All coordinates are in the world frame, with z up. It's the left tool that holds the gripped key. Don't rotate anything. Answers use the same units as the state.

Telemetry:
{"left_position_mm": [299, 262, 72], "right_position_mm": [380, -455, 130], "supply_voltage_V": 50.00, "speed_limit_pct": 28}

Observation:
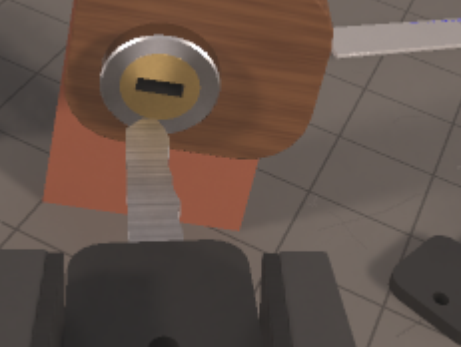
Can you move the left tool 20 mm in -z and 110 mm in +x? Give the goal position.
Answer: [409, 262, 52]
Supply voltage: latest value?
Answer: 50.00 V
